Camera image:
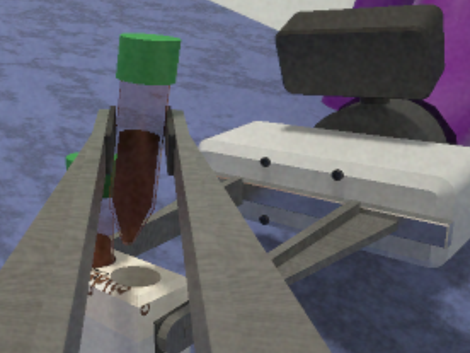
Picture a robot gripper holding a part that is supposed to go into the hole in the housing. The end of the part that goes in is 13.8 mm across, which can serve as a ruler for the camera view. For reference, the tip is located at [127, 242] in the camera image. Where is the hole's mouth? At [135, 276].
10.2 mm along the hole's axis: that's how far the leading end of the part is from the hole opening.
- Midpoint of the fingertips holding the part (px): [140, 123]
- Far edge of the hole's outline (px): [135, 266]
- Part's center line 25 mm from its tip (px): [136, 165]
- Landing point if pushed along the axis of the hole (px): [127, 273]

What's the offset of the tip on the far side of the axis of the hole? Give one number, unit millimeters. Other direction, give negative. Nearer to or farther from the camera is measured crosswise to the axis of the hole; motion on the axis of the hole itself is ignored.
2

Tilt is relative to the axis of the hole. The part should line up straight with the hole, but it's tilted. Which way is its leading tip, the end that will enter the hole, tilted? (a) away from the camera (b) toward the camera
a

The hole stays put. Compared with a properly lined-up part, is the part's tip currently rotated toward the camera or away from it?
The tip is rotated 5° away from the camera.

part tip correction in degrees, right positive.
5
